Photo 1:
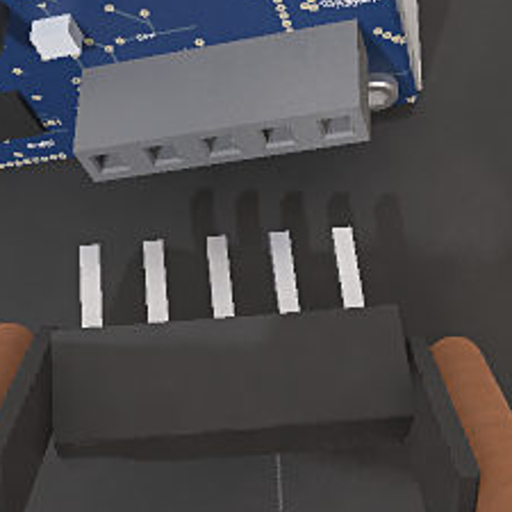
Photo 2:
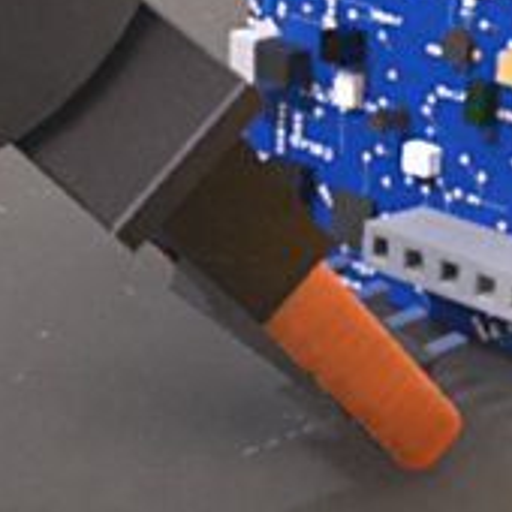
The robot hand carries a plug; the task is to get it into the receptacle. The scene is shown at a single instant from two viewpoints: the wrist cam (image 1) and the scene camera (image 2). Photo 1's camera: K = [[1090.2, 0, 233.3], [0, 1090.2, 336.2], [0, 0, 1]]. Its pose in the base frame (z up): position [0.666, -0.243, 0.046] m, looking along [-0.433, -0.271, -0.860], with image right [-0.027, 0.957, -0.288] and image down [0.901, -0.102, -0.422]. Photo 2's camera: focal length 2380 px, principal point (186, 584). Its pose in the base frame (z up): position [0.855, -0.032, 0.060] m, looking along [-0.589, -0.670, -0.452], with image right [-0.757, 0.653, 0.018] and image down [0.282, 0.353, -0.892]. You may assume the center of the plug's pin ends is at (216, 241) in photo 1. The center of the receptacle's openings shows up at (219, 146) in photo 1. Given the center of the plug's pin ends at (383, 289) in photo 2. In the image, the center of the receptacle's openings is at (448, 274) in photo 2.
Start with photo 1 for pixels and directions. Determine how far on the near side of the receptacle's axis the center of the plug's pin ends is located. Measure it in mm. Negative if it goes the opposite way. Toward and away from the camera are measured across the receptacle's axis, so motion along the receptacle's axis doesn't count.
1.1
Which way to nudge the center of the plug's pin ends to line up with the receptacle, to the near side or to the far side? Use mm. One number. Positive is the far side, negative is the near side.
1.1
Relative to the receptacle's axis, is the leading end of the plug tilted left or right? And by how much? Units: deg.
left, 7 degrees
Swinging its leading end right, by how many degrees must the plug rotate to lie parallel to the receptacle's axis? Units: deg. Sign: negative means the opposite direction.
7
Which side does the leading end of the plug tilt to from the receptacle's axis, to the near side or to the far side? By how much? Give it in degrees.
far side, 2 degrees
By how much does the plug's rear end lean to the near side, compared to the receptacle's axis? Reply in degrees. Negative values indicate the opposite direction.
2
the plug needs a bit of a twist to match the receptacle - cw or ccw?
ccw
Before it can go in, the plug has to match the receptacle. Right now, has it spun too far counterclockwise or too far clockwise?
clockwise
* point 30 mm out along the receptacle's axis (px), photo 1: (211, 348)
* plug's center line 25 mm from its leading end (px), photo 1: (234, 422)
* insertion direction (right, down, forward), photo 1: [0.03, -0.90, 0.43]
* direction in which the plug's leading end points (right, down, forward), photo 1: [-0.09, -0.88, 0.46]
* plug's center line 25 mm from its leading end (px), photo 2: (281, 330)
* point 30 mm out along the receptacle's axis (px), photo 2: (314, 314)
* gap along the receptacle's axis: 15.5 mm
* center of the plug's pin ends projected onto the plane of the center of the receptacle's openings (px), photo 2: (450, 269)
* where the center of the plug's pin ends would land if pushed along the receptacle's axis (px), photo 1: (220, 141)
